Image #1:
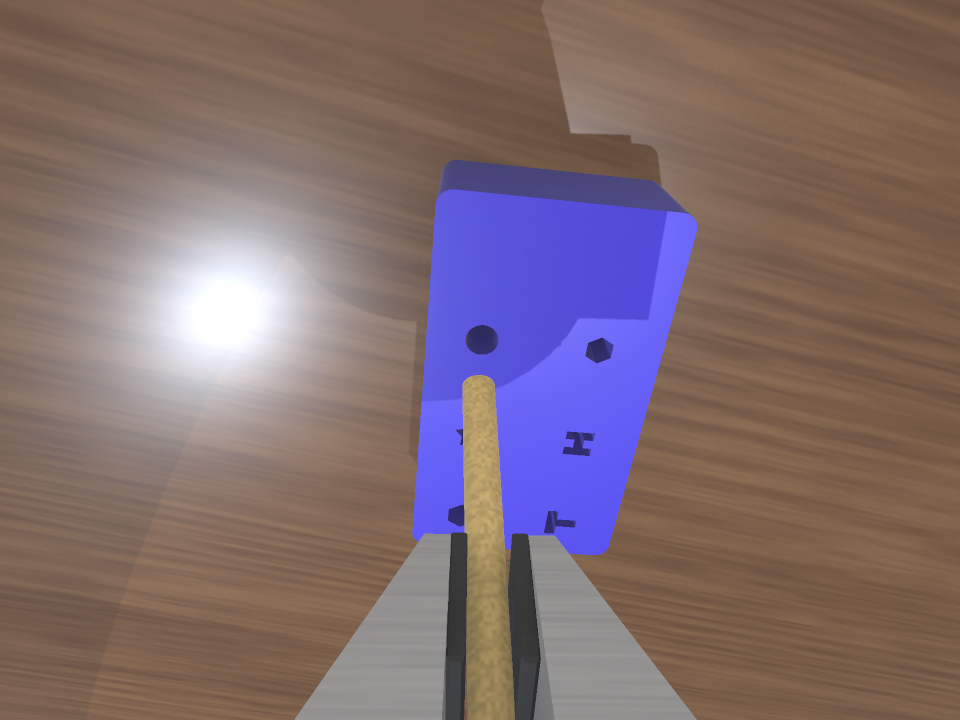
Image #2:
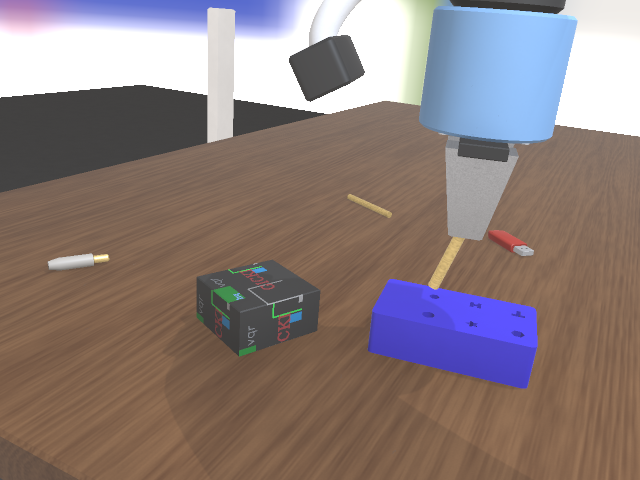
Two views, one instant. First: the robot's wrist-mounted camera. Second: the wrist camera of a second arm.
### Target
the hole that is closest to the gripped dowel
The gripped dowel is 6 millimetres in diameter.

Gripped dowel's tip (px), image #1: [478, 385]
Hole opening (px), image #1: [482, 340]
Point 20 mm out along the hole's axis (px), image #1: [483, 390]
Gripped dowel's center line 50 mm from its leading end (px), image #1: [489, 675]
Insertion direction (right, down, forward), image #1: [-0.01, -0.49, 0.87]
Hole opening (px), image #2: [428, 314]
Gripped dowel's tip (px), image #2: [432, 286]
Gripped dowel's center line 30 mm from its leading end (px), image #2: [457, 240]
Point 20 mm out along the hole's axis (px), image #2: [433, 283]
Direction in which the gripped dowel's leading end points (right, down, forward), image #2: [-0.37, 0.85, 0.38]
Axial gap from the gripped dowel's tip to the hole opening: 18.2 mm
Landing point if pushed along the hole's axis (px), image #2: [428, 315]
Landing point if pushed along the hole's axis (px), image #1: [478, 340]

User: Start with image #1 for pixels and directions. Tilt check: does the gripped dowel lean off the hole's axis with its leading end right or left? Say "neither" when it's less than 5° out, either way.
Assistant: neither

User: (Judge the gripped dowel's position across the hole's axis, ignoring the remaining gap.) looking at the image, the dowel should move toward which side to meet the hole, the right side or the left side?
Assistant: the right side

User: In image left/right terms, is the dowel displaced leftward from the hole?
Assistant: Yes

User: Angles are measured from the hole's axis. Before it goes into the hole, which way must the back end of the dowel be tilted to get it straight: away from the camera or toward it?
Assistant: The back end must be tilted 17° toward the camera.

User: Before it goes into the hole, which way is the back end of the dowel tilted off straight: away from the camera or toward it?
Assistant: The back end is tilted 17° away from the camera.
